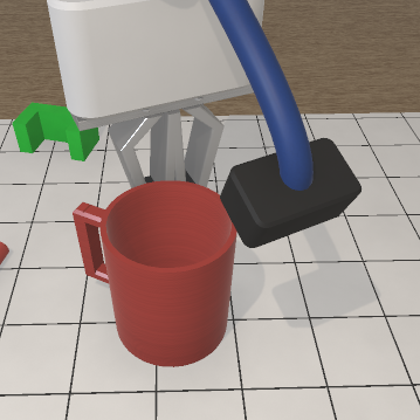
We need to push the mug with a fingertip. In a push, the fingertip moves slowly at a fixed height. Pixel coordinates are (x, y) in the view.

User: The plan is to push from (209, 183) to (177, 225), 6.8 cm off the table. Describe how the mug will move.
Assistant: It slides along with almost no turn.

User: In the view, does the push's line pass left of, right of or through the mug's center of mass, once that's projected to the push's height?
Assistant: Through it

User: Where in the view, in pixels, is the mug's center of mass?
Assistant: (162, 279)

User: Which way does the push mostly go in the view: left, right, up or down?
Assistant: down
